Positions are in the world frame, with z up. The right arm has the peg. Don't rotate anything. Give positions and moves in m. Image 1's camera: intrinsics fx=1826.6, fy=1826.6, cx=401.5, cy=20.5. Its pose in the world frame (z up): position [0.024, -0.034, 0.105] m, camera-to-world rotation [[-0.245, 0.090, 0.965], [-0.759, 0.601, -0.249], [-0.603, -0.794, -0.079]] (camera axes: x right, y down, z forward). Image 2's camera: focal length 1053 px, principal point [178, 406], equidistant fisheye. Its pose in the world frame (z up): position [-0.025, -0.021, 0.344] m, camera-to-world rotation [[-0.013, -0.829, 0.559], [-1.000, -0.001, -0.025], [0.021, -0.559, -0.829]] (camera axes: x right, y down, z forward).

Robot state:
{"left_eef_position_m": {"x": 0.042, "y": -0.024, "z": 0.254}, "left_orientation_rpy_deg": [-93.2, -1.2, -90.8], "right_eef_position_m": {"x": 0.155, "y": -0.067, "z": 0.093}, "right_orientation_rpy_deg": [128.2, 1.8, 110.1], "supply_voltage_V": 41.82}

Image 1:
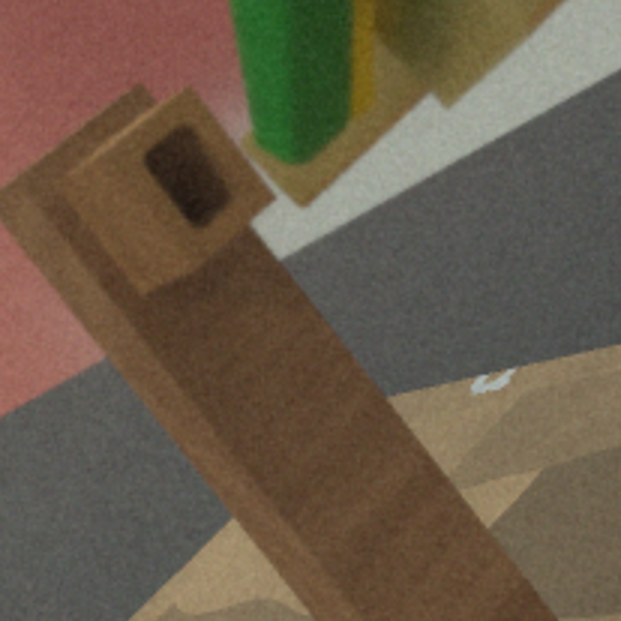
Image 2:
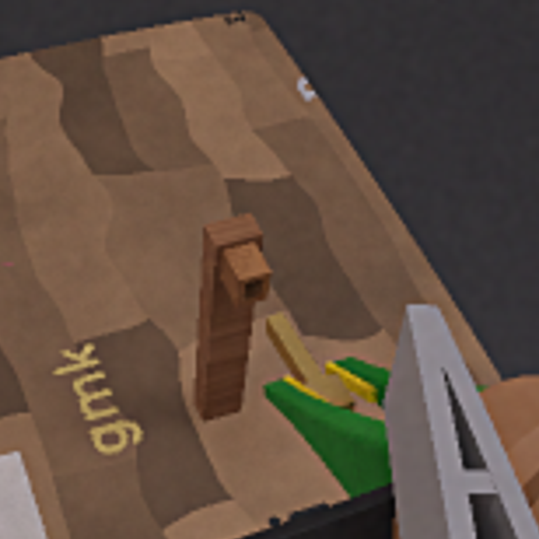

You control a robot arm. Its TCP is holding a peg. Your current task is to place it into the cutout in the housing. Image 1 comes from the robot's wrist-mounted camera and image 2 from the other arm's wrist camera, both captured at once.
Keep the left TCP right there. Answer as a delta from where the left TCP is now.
{"x": 0.000, "y": 0.000, "z": 0.000}
